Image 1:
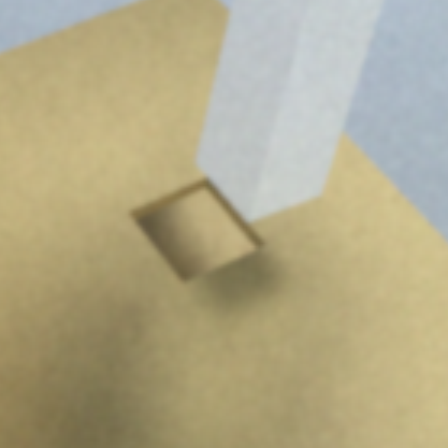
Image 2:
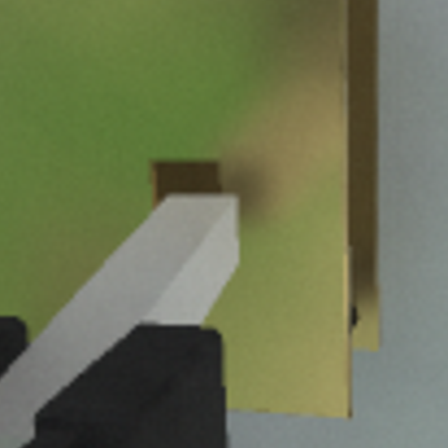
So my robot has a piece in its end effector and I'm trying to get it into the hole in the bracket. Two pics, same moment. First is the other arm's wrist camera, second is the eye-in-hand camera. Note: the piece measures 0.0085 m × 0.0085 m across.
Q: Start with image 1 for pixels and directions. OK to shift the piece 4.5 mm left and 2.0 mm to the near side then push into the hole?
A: Not yet. Tilt the piece's tail end 6° to the near side, pivoting on its leading end. Then make that move, and push it straight in.
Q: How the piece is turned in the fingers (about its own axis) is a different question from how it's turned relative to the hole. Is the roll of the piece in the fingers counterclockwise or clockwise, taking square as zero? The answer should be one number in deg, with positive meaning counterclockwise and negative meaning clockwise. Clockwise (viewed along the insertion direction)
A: -1
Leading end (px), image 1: [257, 178]
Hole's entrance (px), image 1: [196, 228]
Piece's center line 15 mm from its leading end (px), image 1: [292, 55]
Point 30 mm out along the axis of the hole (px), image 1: [246, 1]
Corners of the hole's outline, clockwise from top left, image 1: [127, 212], [208, 176], [265, 244], [183, 283]
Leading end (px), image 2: [204, 229]
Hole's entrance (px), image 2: [186, 195]
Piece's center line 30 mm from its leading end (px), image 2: [134, 319]
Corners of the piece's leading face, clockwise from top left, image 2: [169, 194], [237, 196], [238, 263], [172, 261]
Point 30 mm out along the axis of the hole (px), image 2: [94, 290]
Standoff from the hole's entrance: 6.8 mm
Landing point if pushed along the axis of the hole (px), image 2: [221, 210]
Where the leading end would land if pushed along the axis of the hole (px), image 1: [246, 223]
